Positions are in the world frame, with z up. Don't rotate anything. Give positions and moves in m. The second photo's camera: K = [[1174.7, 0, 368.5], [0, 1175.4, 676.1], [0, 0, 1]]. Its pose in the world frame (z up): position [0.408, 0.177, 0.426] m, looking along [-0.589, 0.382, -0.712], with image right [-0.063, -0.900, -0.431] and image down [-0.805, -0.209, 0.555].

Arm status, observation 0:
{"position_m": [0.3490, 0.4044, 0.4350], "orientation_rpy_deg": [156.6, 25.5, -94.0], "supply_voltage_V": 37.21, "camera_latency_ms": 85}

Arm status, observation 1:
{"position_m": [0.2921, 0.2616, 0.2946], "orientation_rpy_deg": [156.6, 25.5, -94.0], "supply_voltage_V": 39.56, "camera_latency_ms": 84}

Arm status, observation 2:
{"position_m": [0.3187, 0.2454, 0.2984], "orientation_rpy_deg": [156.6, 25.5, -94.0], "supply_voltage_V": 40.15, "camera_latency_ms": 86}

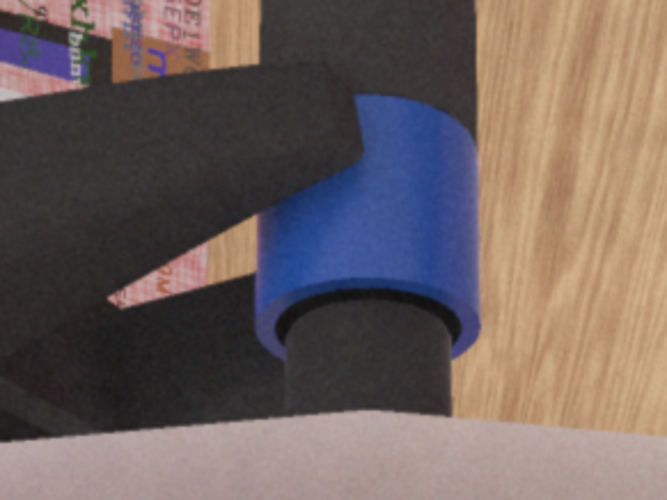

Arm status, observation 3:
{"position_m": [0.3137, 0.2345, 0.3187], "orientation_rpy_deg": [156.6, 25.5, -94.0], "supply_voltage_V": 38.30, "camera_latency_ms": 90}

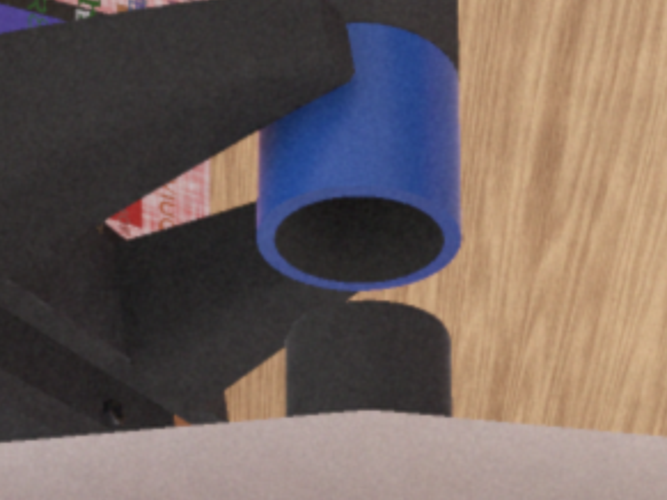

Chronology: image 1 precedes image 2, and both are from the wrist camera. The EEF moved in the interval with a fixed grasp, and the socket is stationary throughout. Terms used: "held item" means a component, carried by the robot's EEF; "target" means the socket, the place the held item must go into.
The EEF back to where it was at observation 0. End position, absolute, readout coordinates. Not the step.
[0.3490, 0.4044, 0.4350]
